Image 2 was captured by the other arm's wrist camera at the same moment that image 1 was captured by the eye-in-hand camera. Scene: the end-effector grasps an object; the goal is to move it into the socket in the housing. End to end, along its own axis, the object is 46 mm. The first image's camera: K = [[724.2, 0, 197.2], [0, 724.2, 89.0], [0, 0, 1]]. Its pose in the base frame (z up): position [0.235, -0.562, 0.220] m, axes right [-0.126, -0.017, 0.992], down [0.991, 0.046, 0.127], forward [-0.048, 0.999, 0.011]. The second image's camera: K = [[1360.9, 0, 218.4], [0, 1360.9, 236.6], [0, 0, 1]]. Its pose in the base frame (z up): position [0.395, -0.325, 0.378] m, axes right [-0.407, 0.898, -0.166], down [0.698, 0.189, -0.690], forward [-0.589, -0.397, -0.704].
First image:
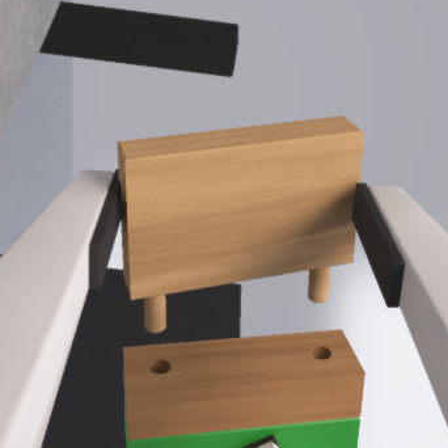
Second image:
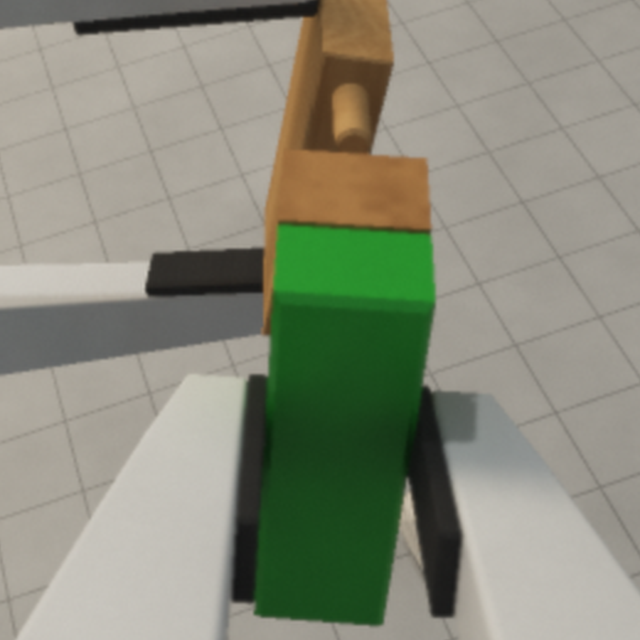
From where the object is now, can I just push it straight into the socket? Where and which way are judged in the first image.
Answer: Not yet. Tilt the object's rear end 3° to the far side, pivoting on its leading end. Roll it 7° clockwise, as seen from its rear end. Move the object 1.2 mm right and 2.1 mm to the far side. Then push it straight in.
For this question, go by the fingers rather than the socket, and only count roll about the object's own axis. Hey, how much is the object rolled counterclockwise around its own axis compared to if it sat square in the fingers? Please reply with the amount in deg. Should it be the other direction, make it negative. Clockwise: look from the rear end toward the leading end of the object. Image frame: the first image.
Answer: 17
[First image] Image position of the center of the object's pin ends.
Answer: [238, 312]
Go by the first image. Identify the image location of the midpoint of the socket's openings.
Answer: [241, 359]
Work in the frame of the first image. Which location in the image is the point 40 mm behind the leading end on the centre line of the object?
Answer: [241, 162]
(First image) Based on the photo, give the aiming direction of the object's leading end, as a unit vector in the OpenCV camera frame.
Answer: [0.00, 0.94, 0.35]
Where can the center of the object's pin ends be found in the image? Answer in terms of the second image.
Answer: [325, 263]
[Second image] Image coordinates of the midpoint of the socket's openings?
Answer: [337, 329]
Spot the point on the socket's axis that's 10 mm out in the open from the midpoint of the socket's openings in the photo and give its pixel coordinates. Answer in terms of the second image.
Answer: [338, 279]
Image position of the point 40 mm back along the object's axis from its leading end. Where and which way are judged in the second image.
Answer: [319, 107]
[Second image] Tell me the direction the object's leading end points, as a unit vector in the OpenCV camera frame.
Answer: [-0.04, 0.62, -0.78]
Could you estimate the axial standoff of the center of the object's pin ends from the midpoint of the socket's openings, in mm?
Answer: 14.9 mm
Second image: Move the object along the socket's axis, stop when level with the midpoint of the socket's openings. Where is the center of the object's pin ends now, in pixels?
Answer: [323, 337]
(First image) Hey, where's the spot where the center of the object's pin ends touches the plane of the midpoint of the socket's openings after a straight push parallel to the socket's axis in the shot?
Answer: [236, 364]
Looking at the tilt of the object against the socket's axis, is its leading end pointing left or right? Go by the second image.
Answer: Right
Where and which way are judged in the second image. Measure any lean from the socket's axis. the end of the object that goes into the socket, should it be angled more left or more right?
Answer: left
